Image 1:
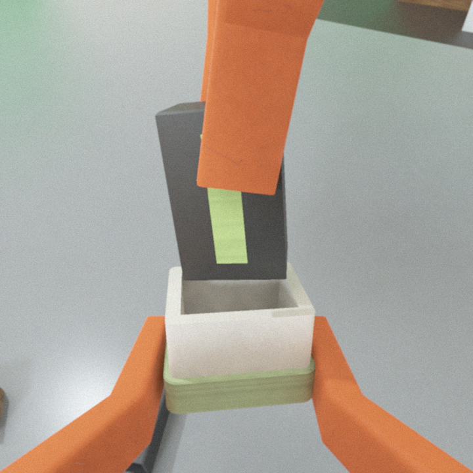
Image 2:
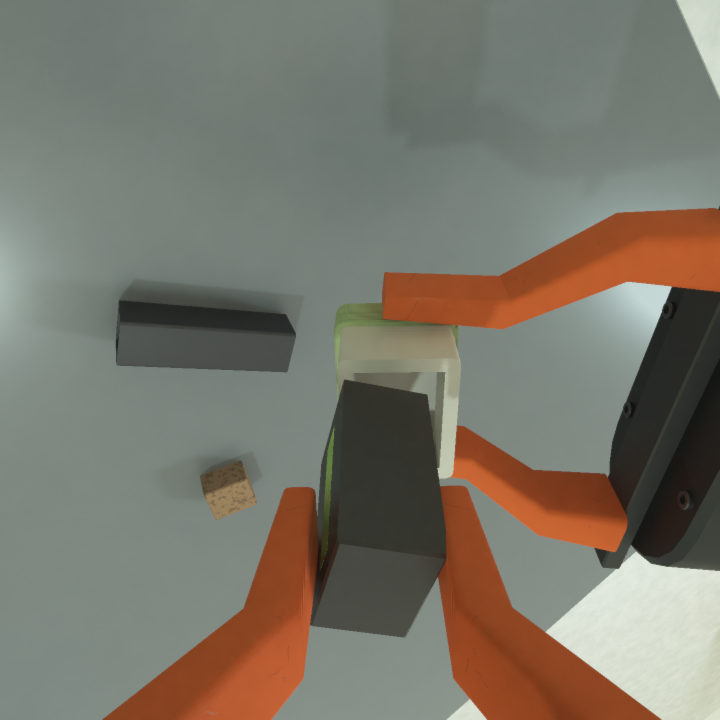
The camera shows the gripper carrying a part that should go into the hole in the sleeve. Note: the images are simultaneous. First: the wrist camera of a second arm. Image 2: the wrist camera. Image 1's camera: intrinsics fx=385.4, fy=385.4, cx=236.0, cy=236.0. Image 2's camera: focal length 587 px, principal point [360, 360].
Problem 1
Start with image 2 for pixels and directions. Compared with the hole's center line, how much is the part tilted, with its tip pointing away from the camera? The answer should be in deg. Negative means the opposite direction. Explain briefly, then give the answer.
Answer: If it were straight, the part would be seen about 38° from end-on
It's seen about 43° from end-on
Its back end leans 43 - 38 = 5° farther from the camera, so its tip points closer to the camera
Answer: -5
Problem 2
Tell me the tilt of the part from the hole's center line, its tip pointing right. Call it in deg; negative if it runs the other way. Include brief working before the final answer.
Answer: Tip at [371, 428]
30 mm back along its center line: [373, 541]
If it were straight, that would be at [372, 531]
The difference has a component of 0.4 px right
At about 5.52 px/mm, that's 0.4 / 5.52 = 0.1 mm
Its back end leans asin(0.1 / 30) = 0° that way
Answer: 0
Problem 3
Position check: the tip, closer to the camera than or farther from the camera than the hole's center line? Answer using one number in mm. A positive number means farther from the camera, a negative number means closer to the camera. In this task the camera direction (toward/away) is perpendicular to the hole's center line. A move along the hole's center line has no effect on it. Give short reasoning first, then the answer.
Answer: Image 2: tip at [371, 428], hole at [398, 423]
Image 1: tip at [238, 263], hole at [235, 288]
Let g be the gap along the axis, d the offset away from image 2's camera, and s the offset to the right in image 2
s ≈ -6.1 mm
In image 2 it looks 0.8 mm out along the axis: 0.61 g + 0.8 d + 0.03 s = 0.8
In image 1 it looks 6.6 mm out along the axis: 0.86 g - 0.07 d - 0.51 s = 6.6
Solving: g = 3.9 mm, d = -1.8 mm
Answer: -1.8
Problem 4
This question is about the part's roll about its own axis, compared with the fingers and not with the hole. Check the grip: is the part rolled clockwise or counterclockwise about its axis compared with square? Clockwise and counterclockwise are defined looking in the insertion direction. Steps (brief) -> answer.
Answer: Across its tip, its midline runs from [334, 422] to [408, 434]
Square in the fingers, that would run from [333, 429] to [410, 427]
So it's rolled about 14° clockwise
Answer: clockwise
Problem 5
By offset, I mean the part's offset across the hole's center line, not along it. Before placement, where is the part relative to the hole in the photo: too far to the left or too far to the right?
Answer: It's too far to the left.
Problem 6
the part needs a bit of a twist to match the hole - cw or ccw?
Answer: ccw
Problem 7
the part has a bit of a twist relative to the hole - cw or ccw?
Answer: cw
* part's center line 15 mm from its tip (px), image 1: [233, 210]
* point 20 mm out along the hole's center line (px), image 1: [235, 214]
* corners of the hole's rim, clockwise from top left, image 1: [181, 272], [280, 266], [299, 307], [180, 315]
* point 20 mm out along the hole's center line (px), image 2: [402, 483]
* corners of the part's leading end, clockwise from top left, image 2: [346, 380], [424, 394], [394, 471], [324, 459]
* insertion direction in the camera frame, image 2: [0.01, -0.52, 0.86]
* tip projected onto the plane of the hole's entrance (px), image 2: [371, 417]
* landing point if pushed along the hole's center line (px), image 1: [238, 276]
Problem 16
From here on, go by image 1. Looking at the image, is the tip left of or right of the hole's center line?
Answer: right
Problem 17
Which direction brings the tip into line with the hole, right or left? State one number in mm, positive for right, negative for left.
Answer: -0.8
